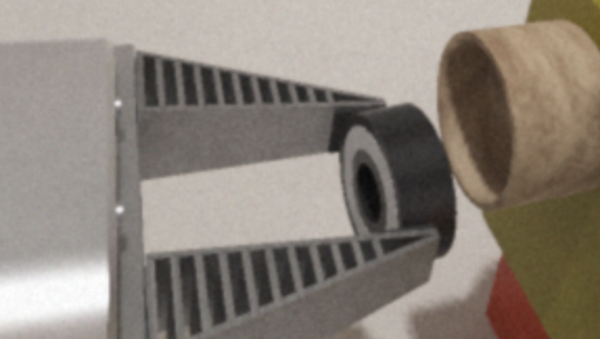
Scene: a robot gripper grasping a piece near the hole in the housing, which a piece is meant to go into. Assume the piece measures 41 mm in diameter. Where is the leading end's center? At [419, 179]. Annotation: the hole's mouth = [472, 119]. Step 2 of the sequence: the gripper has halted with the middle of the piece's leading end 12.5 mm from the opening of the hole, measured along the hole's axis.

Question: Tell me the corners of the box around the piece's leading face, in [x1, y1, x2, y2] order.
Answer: [387, 102, 457, 258]

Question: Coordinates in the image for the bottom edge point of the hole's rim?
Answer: [487, 200]

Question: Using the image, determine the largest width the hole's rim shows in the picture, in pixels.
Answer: 160 px

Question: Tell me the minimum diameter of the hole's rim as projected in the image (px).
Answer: 66 px

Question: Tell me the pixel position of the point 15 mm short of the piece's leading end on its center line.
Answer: [368, 192]

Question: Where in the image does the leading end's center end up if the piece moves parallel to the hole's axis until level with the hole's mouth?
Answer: [461, 171]

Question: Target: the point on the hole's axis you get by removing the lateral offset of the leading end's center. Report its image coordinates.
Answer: [430, 126]

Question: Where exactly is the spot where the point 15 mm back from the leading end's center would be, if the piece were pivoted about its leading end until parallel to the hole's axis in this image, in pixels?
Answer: [367, 189]

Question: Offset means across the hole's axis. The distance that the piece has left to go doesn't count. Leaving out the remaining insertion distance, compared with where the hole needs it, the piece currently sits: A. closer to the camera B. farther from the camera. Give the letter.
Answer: B

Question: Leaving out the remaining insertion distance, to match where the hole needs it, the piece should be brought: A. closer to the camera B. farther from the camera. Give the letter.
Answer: A

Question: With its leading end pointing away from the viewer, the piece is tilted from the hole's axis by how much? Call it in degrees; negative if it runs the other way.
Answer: 3

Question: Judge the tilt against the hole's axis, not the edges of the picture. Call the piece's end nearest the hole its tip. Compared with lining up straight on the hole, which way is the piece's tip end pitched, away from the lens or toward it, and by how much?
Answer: Away from the lens, 3°

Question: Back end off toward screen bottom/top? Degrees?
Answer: Toward screen bottom, 4°

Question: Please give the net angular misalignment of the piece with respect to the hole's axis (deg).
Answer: 5 deg
